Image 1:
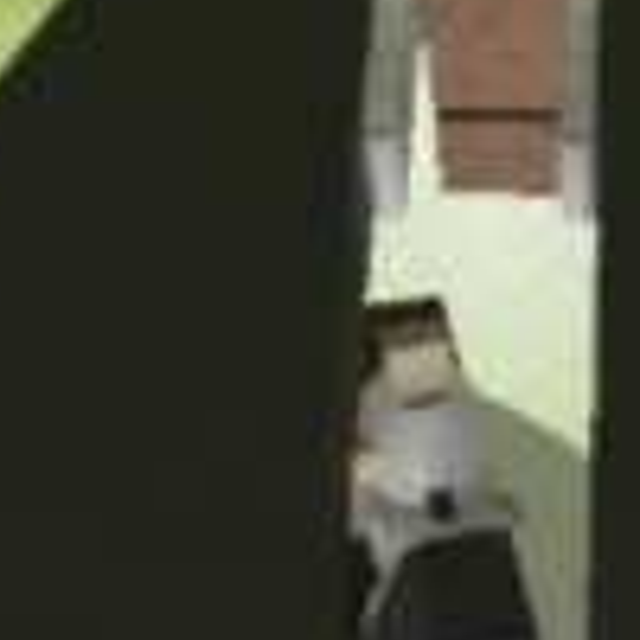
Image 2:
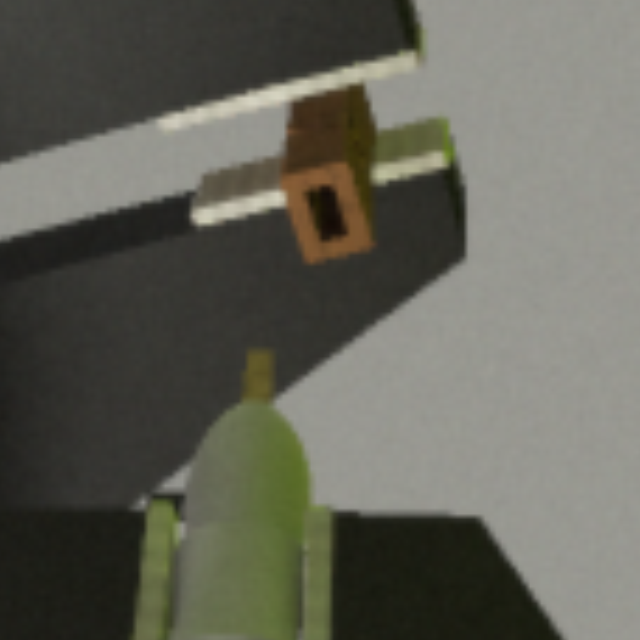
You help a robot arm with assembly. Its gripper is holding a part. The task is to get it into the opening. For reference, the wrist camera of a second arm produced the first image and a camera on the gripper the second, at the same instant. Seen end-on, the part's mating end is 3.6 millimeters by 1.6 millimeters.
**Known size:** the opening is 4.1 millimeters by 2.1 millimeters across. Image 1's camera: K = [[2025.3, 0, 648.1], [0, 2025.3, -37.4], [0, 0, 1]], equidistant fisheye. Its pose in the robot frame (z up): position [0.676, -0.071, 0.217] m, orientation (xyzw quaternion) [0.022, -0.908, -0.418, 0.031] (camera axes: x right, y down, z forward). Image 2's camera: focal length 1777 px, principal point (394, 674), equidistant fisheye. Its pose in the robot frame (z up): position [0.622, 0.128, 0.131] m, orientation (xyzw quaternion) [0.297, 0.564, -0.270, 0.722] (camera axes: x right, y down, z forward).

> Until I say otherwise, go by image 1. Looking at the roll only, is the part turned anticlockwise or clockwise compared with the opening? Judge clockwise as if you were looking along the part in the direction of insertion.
Clockwise
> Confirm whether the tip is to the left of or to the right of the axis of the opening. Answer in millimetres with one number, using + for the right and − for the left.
-6.0
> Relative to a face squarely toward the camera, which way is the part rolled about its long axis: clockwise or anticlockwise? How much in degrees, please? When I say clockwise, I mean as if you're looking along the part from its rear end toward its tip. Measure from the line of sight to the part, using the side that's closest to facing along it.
Clockwise, 10 deg
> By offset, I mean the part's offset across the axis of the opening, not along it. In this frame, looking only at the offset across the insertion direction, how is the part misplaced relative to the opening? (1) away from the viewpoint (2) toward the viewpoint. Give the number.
2
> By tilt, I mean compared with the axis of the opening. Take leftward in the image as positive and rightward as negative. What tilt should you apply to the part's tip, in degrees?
2°
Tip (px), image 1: (415, 335)
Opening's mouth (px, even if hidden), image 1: (504, 157)
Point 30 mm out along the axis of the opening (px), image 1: (517, 388)
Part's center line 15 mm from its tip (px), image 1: (423, 437)
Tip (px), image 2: (260, 372)
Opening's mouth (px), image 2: (326, 213)
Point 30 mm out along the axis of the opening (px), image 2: (309, 445)
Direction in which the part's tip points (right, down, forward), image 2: [-0.01, -0.67, 0.75]
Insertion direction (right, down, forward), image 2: [0.00, -0.64, 0.77]
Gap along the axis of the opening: 10.8 mm
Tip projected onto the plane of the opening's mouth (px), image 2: (270, 296)
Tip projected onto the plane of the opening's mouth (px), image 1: (401, 245)
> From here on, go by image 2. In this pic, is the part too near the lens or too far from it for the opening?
Too far
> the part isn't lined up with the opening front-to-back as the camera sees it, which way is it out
back, away from the camera
